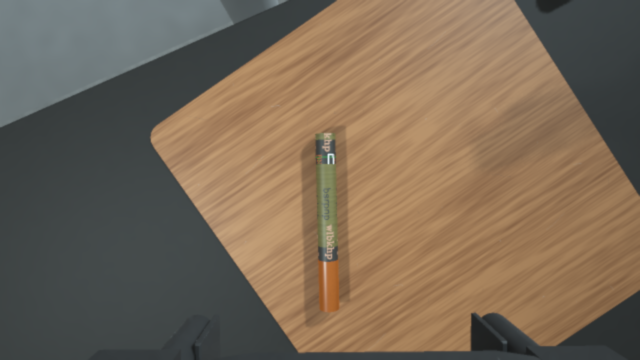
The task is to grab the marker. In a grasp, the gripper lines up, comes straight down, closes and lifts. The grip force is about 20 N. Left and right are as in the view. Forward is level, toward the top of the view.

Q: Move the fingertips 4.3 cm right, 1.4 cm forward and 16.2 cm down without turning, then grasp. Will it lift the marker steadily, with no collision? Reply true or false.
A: false

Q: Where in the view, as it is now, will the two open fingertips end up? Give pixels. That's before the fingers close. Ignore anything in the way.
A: (328, 222) and (432, 222)

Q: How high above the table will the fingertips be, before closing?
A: 0.3 cm

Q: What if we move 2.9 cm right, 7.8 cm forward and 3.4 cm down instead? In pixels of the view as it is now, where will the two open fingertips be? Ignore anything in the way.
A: (309, 125) and (506, 125)
